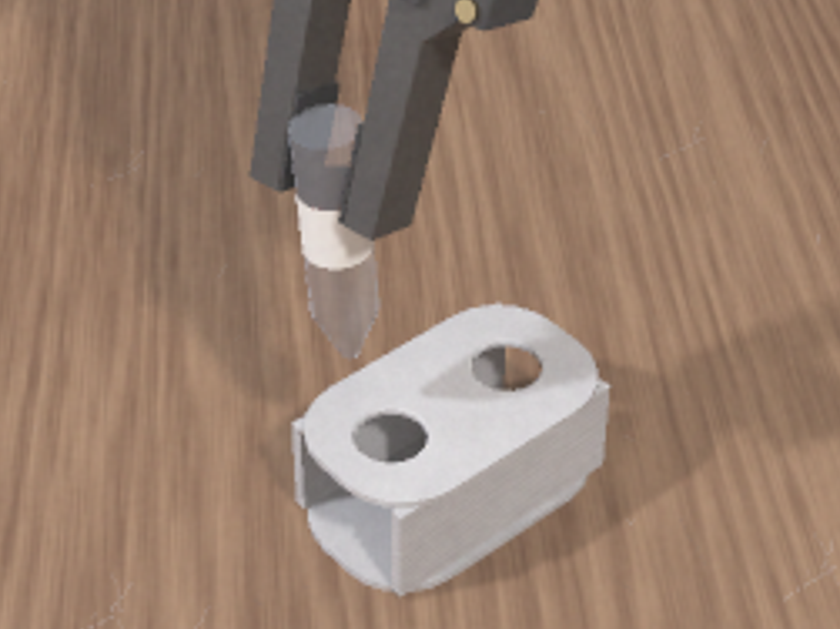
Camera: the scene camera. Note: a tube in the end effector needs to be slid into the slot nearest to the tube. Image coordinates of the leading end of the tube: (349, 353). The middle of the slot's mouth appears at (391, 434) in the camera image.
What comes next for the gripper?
Tilt the tube's upper end 3° to the right, pivoting on its lower end. Move the tube 8.9 mm to the right and 8.4 mm toward the viewer. Then push it straight in.

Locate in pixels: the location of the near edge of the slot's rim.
(391, 461)

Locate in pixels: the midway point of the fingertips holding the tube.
(329, 200)

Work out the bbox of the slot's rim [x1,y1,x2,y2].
[354, 408, 427, 460]

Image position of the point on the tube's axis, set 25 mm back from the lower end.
(340, 268)

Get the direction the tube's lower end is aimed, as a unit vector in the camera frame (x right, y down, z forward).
[0.06, 0.74, 0.67]

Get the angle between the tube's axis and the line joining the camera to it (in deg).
47

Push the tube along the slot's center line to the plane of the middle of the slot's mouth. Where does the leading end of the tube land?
(351, 408)

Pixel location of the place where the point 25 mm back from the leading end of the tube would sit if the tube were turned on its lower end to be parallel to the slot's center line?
(347, 268)

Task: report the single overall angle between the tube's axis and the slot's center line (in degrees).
3
